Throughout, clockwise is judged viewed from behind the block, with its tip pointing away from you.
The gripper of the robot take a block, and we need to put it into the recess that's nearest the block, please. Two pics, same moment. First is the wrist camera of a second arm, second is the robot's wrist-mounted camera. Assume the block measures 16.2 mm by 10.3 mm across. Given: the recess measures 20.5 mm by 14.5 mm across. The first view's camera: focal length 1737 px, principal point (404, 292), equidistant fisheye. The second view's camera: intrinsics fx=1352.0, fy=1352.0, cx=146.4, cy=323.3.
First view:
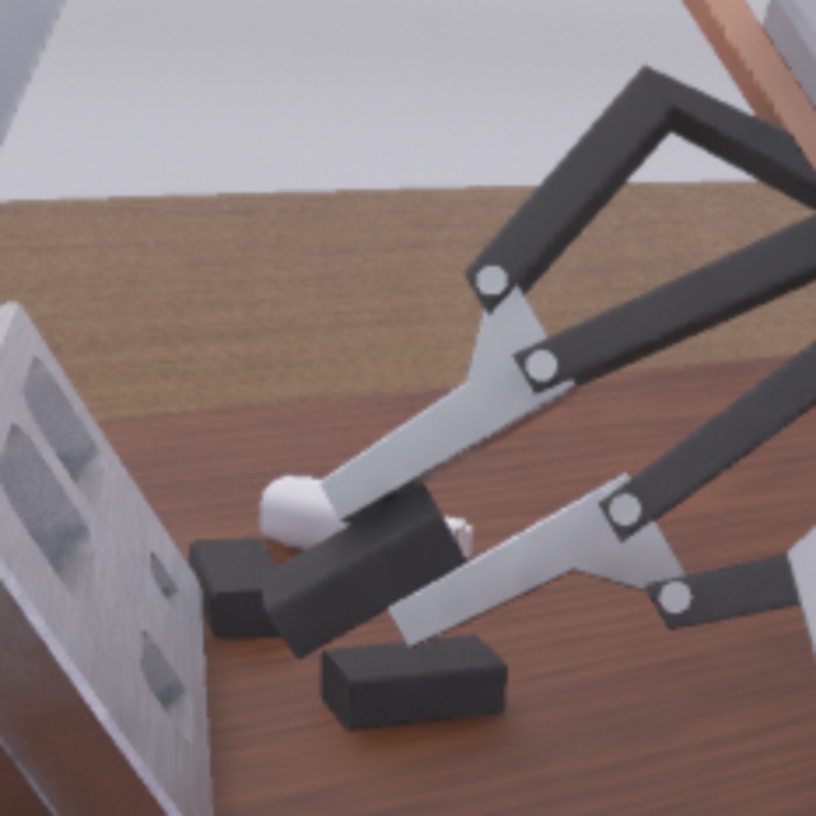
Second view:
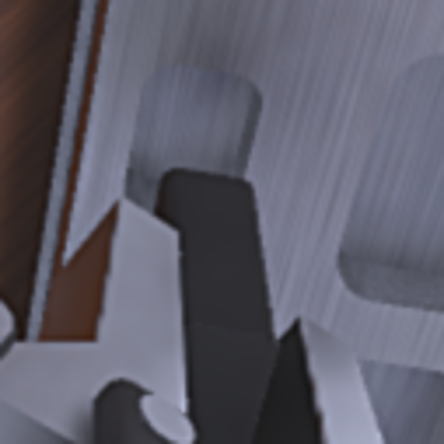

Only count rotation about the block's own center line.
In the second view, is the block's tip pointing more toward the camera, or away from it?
Away
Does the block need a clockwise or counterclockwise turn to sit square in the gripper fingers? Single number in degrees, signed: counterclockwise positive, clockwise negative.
-26
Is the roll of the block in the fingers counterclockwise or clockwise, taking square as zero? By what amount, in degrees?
Counterclockwise, 26°
